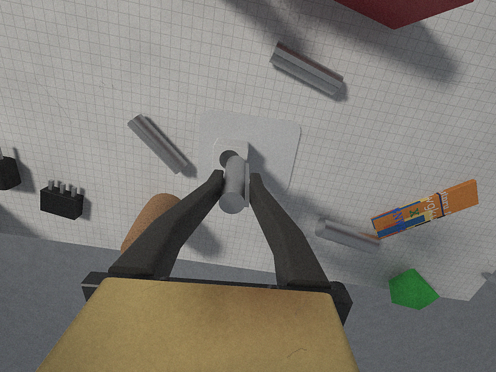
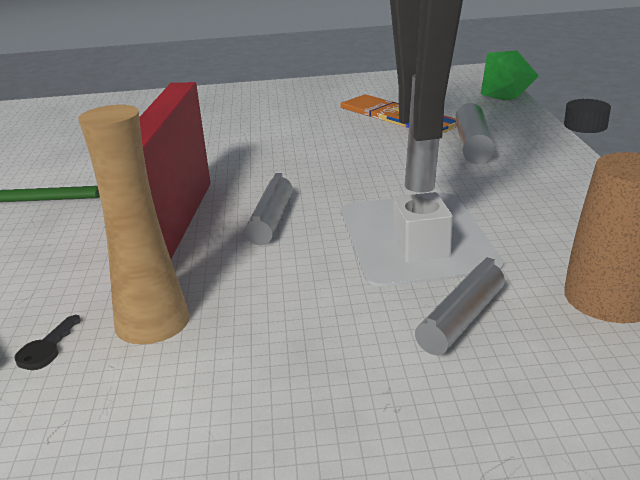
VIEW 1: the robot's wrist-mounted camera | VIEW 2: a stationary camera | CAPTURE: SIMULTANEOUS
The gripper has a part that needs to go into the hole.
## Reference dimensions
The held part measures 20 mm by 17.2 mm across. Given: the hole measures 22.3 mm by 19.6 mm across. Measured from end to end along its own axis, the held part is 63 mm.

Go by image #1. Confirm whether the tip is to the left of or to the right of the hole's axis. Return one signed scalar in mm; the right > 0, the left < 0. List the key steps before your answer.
Tip at [236, 164], hole at [229, 160]
Gap along the axis ≈ 9.4 mm
Pushed straight in, it lands at [236, 161]
Its miss has a component of 7.0 px to the right
Scale that way ≈ 1.07 px/mm
Offset = 7.0 / 1.07 = 6.5 mm
=> 6.5
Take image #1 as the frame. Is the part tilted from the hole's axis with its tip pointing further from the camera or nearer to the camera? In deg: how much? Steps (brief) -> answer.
If it were straight, the part would be seen about 20° from end-on
It's seen about 24° from end-on
Its back end leans 24 - 20 = 4° further from the camera, so its tip points nearer to the camera
=> 4° nearer
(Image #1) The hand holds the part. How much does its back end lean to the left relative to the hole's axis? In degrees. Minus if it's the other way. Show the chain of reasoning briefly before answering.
Tip at [236, 164]
50 mm back along its center line: [232, 192]
If it were straight, that would be at [232, 188]
The difference has a component of 2.0 px to the right
At about 1.42 px/mm, that's 2.0 / 1.42 = 1.4 mm
Its back end leans asin(1.4 / 50) = 2° that way, so its tip points to the left
=> -2
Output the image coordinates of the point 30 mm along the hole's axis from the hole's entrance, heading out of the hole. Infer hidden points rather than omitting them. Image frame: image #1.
[226, 171]
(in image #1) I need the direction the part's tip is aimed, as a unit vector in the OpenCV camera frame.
[0.00, -0.48, 0.87]
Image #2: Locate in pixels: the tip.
[419, 186]
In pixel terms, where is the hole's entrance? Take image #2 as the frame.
[422, 206]
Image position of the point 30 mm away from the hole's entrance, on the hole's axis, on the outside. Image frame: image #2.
[423, 157]
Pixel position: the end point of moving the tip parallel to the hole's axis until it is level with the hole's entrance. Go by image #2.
[419, 201]
